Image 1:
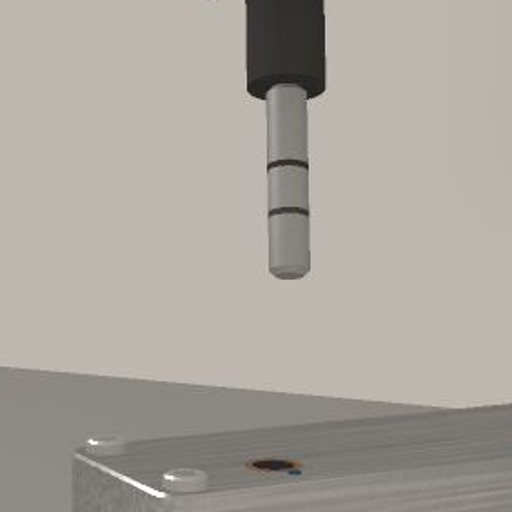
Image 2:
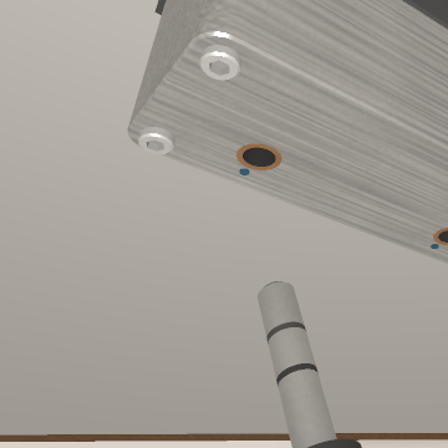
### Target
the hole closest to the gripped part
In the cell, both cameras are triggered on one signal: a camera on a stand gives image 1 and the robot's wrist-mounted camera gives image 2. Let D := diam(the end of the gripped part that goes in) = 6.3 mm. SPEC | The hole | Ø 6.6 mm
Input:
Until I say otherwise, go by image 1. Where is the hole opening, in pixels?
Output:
(273, 465)

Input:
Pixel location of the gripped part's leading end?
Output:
(289, 276)

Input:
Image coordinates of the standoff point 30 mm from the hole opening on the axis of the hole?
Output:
(277, 269)

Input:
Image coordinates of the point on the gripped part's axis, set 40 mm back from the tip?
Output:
(285, 27)

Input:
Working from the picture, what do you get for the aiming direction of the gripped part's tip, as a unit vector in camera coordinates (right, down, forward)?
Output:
[0.01, 0.99, -0.15]

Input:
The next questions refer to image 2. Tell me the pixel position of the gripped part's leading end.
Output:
(274, 289)

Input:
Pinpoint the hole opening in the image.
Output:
(259, 157)

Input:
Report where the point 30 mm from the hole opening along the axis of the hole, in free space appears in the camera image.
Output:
(240, 298)

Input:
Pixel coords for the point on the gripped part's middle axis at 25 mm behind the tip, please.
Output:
(310, 427)

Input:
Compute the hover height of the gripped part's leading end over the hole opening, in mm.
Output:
28 mm

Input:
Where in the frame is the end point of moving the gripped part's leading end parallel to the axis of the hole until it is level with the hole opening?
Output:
(287, 156)

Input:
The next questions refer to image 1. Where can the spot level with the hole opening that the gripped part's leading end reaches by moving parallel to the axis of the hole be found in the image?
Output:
(285, 457)

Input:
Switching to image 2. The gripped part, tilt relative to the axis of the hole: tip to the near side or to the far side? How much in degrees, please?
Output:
far side, 13.1°

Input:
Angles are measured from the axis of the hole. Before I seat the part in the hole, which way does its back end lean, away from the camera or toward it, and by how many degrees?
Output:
Toward the camera, by 13.1 degrees.

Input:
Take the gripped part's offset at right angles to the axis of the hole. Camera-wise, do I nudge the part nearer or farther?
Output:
farther

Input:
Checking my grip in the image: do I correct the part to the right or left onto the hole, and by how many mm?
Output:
Left, 6 mm

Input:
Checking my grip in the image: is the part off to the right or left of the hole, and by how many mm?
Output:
Right, 6 mm

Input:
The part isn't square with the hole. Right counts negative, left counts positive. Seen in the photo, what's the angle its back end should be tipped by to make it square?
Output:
16.1°

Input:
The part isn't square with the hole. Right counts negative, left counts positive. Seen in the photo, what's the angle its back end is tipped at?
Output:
-16.1°

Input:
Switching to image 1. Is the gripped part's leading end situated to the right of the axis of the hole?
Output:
yes

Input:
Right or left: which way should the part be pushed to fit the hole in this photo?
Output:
It should be pushed to the left.
